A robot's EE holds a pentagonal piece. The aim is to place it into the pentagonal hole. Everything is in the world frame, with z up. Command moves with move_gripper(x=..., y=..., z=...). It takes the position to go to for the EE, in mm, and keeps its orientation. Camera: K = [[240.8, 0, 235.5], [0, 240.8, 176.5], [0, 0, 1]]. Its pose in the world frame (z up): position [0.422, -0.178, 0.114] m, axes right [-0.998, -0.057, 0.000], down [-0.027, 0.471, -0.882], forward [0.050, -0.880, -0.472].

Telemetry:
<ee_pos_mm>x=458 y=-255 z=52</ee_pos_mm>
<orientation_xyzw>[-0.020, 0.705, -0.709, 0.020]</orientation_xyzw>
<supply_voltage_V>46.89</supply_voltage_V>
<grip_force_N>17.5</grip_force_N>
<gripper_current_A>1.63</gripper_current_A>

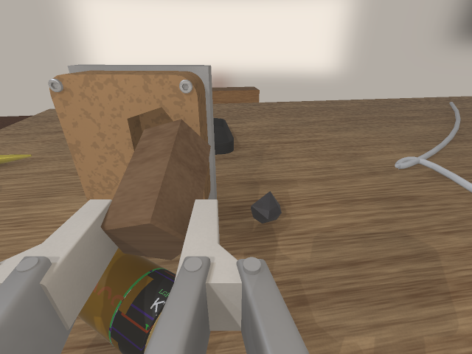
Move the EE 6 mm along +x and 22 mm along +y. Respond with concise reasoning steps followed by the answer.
Now at x=458 y=-255 z=52
Move by x=6 y=22 z=0
x: 458 + 6 = 464
y: -255 + 22 = -233
z: 52 + 0 = 52
Final answer: move_gripper(x=464, y=-233, z=52)
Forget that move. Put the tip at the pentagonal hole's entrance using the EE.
move_gripper(x=474, y=-266, z=52)
